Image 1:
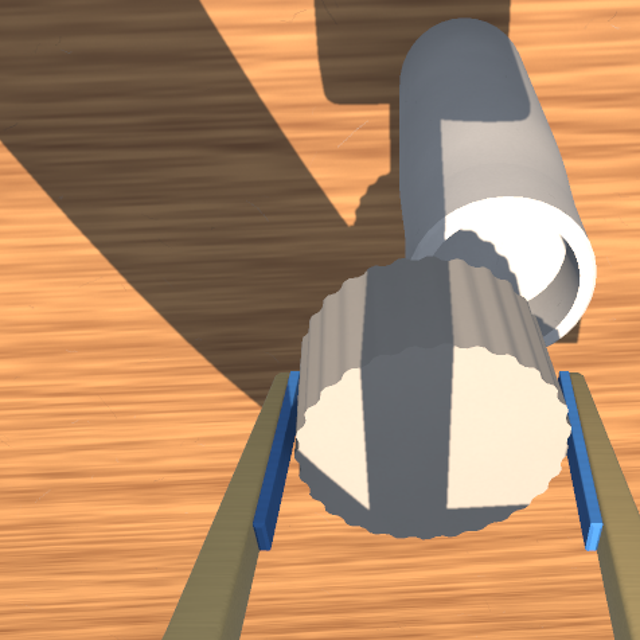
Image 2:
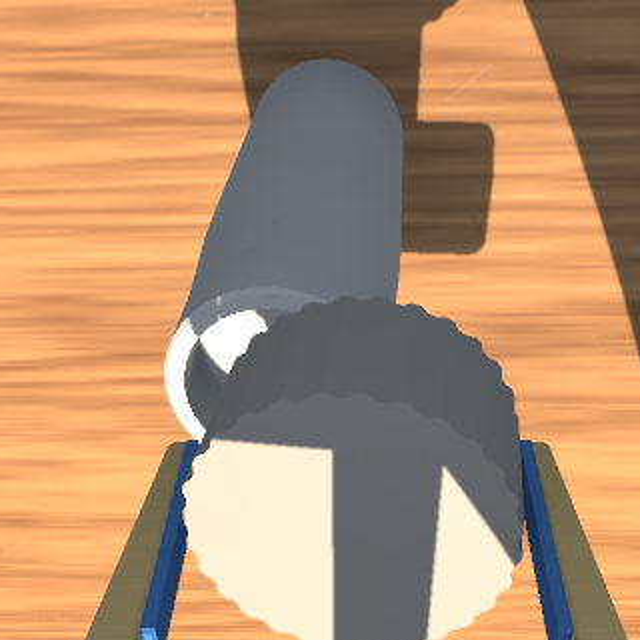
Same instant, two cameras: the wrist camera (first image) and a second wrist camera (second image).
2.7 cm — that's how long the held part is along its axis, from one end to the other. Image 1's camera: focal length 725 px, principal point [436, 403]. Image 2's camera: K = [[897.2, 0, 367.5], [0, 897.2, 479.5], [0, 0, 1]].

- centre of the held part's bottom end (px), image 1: [422, 361]
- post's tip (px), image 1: [501, 287]
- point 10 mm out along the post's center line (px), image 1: [506, 312]
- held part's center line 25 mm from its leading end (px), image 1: [434, 446]
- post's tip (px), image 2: [276, 390]
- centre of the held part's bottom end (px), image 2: [368, 430]
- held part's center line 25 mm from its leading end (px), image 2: [351, 528]
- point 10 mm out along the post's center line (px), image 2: [269, 421]
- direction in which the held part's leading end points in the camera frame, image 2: [0.10, -0.63, 0.77]
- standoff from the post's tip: 19 mm
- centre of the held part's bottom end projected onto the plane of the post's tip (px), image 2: [372, 368]
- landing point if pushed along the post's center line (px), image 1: [420, 310]

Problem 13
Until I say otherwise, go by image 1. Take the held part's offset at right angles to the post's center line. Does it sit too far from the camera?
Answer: Yes.

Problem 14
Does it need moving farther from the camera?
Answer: No.

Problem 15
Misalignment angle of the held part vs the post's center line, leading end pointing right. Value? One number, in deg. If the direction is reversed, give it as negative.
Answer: -3

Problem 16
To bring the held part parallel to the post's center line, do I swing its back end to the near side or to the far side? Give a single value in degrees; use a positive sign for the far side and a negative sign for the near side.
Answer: -1

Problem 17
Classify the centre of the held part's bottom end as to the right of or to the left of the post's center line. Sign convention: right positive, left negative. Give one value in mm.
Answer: -19

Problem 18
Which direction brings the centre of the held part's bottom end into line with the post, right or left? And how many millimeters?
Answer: right, 19 mm

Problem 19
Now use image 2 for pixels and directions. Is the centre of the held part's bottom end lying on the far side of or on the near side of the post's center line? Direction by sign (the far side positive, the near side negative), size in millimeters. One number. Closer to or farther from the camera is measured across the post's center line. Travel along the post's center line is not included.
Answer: -8

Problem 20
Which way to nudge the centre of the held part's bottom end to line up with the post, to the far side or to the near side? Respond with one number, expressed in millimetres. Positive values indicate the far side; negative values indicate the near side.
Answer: 8
